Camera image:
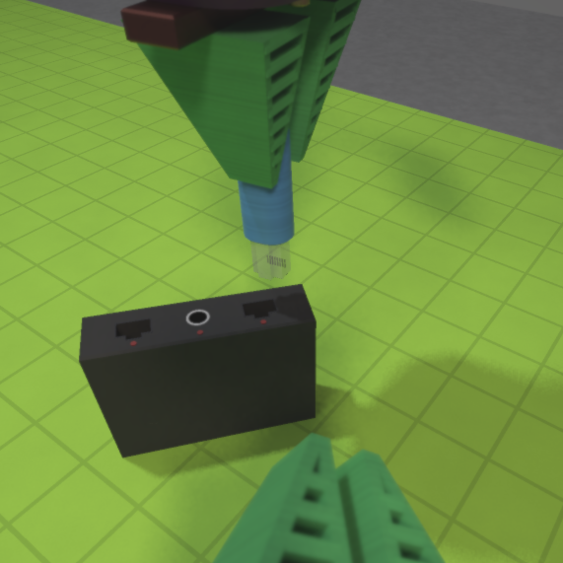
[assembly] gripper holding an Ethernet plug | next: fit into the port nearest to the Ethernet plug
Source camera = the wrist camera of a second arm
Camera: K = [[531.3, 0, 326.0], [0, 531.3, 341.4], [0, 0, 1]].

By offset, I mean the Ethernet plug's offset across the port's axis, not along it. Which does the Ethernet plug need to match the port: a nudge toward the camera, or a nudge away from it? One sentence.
It needs a nudge toward the camera.
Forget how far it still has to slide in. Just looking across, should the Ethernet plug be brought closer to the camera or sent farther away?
closer
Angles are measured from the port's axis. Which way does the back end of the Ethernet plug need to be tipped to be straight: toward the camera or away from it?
The back end needs to be tipped toward the camera.
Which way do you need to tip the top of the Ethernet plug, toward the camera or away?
toward
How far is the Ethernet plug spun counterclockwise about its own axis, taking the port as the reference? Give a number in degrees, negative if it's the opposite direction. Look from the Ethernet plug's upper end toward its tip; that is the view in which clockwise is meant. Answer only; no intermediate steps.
-39.0
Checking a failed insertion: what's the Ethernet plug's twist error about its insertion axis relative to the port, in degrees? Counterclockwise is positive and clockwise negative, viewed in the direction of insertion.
-39.0°
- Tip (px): (272, 271)
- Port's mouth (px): (259, 307)
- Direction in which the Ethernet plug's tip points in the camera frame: [0.00, 0.75, 0.66]
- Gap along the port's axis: 14.5 mm
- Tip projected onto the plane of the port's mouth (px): (274, 302)
